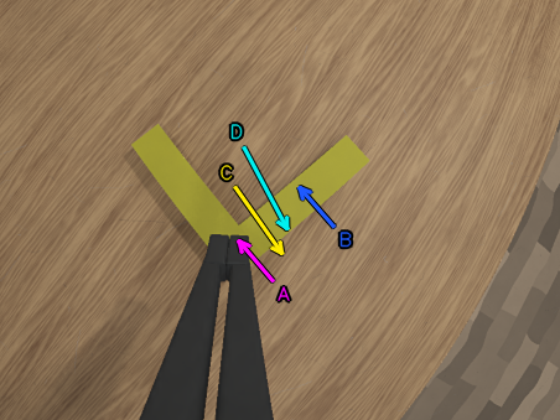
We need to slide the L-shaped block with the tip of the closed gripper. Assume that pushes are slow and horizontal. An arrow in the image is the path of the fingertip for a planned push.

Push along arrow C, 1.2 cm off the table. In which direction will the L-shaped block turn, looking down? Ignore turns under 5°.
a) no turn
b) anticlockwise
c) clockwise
a

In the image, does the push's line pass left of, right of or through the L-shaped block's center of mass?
Through it

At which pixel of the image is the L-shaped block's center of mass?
[245, 198]

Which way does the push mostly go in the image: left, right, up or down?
down

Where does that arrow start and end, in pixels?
From [235, 187] to [281, 253]
